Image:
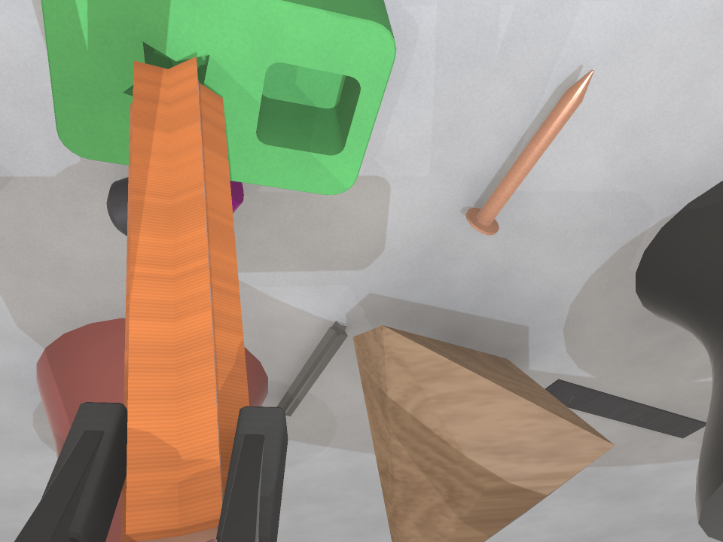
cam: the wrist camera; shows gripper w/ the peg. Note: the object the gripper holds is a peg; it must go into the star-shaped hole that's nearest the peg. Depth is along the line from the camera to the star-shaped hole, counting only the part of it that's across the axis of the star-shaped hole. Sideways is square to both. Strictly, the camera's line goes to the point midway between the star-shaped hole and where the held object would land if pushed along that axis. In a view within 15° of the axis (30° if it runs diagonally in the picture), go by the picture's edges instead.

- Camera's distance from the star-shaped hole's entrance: 14.6 cm
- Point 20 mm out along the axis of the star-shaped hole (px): [162, 138]
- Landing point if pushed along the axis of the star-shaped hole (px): [175, 82]
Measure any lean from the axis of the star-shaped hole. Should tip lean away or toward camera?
away
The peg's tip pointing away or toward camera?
toward
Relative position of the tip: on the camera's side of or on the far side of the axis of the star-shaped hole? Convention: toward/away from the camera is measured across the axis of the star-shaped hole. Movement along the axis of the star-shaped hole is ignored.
Camera's side
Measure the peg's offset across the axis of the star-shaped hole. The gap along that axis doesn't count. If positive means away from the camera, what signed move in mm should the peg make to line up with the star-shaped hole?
+1.3 mm
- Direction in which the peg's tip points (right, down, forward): [-0.17, -0.86, 0.48]
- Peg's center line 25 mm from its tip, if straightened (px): [156, 153]
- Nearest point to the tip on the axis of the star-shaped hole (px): [173, 92]
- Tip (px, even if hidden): [173, 87]
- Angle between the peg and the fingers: 20 degrees
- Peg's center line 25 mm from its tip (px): [176, 175]
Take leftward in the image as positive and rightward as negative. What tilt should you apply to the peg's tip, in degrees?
-11°
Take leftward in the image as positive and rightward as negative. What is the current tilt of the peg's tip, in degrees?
11°
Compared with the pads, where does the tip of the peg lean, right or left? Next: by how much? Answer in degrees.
11 degrees left
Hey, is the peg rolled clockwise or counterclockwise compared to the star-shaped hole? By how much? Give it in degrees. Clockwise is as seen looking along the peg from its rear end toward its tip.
13 degrees counterclockwise
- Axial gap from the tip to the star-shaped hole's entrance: 2.2 mm
